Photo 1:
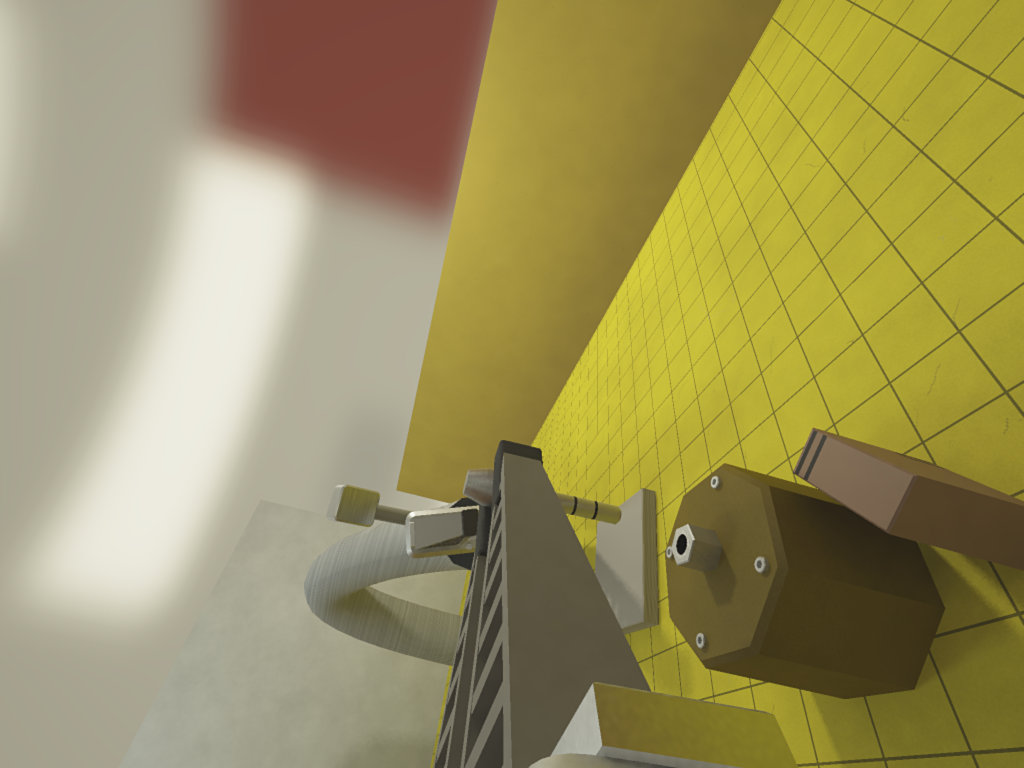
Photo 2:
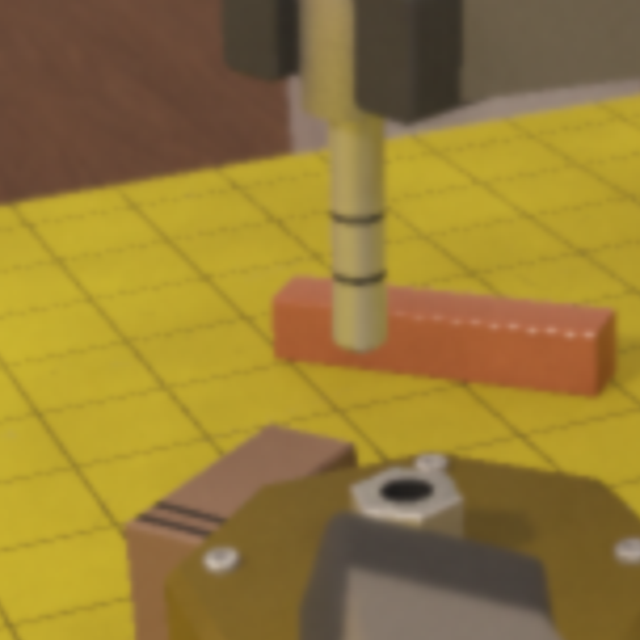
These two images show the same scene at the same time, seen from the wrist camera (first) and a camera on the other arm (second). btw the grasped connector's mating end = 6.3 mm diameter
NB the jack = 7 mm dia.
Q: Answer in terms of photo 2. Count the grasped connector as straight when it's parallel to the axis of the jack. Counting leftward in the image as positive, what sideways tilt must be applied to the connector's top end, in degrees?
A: 2°
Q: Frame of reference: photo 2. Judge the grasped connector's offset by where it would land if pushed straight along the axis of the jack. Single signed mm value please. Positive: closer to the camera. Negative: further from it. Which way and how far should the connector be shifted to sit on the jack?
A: -4.5
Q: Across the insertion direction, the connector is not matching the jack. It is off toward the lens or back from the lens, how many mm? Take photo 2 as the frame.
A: Toward the lens, 4.5 mm.
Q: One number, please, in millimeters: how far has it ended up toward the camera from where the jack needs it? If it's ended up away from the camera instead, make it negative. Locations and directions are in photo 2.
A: +4.5 mm
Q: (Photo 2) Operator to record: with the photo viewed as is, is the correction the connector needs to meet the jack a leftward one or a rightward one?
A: Rightward
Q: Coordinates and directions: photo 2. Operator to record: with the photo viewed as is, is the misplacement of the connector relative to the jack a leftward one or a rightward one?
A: Leftward
